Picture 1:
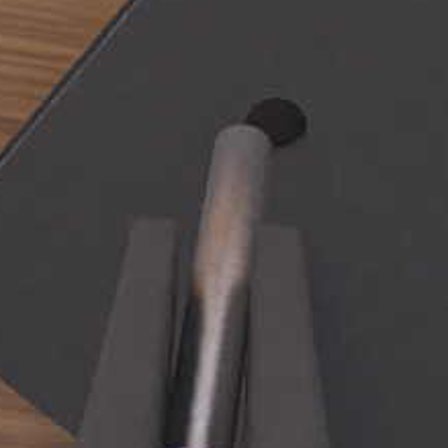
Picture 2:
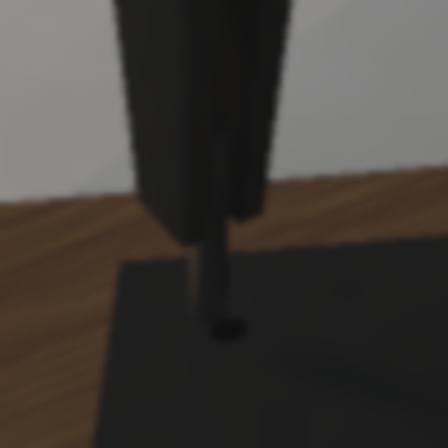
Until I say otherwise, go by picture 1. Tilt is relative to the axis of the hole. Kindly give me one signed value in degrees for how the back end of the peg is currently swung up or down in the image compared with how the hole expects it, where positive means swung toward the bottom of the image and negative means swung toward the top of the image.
+20.3°
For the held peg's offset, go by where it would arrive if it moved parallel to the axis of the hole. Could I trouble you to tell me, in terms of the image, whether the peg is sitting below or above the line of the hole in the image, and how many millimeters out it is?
Below, 1 mm
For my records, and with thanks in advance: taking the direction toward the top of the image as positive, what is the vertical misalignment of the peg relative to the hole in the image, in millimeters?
-1 mm
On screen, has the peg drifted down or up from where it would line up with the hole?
Down
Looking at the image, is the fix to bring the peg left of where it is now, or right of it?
The fix is to bring it right.
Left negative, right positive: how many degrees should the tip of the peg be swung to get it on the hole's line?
-4.2°
